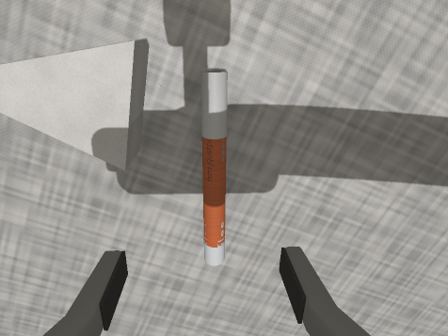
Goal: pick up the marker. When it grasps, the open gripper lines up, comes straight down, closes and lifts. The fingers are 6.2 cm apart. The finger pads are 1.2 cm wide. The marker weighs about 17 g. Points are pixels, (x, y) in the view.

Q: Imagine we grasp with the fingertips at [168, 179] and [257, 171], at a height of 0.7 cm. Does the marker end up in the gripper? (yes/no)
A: yes
